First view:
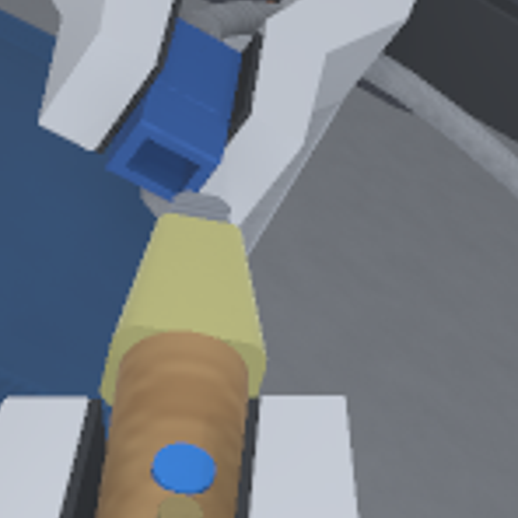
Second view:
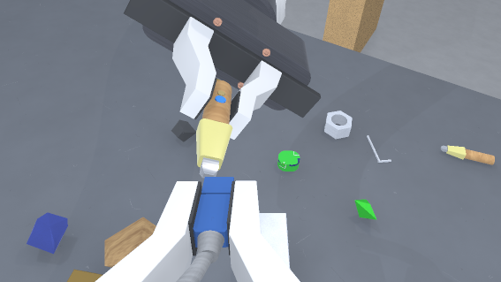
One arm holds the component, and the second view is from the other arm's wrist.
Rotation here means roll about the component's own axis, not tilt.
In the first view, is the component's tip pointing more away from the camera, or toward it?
Away

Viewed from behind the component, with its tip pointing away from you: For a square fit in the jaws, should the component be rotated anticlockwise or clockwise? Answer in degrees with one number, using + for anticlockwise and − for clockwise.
15

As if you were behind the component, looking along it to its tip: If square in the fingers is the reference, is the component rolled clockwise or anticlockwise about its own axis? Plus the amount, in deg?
Clockwise, 15 degrees
